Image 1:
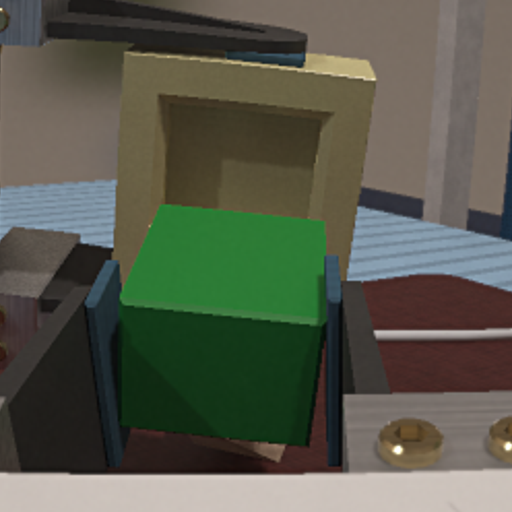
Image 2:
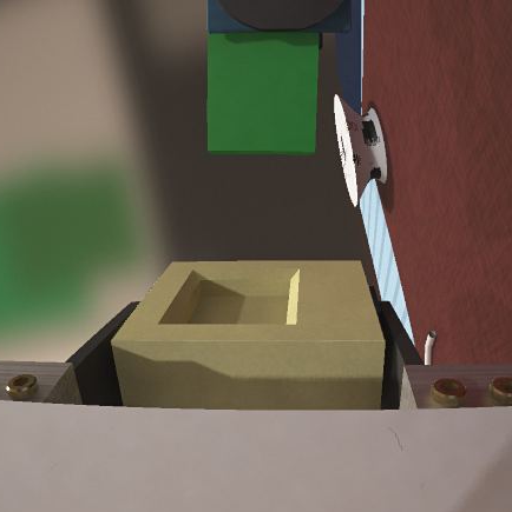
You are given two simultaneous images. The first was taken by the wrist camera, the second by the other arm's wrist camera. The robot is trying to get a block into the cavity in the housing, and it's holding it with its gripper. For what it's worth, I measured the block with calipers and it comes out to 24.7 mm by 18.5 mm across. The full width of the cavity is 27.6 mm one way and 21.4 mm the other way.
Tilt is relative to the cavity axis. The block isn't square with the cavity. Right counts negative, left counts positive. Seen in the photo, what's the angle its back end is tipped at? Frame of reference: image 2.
-2°
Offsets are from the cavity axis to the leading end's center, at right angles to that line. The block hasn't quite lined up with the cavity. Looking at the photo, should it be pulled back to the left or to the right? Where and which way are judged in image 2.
It should be pulled back to the left.
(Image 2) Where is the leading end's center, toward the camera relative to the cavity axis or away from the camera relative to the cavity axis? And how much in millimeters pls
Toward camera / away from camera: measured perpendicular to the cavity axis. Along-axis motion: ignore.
1.5 mm away
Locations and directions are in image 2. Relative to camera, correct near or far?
Near
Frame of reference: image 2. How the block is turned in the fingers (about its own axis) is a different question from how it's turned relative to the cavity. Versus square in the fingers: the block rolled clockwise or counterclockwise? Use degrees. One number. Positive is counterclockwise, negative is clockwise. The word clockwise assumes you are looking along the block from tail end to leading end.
-7
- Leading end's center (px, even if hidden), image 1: (237, 266)
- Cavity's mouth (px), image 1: (239, 170)
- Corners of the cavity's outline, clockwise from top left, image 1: (168, 105), (322, 122), (307, 233), (159, 217)
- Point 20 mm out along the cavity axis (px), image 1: (231, 205)
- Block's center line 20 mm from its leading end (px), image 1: (226, 327)
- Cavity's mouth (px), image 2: (236, 292)
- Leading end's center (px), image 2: (266, 147)
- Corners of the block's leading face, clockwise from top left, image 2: (211, 154), (230, 142), (309, 143), (311, 155)
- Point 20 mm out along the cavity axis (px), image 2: (232, 197)
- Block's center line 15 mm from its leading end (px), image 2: (267, 71)
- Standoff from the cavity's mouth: 29.5 mm
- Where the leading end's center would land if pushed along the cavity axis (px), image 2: (269, 288)
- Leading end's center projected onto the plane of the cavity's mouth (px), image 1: (248, 206)
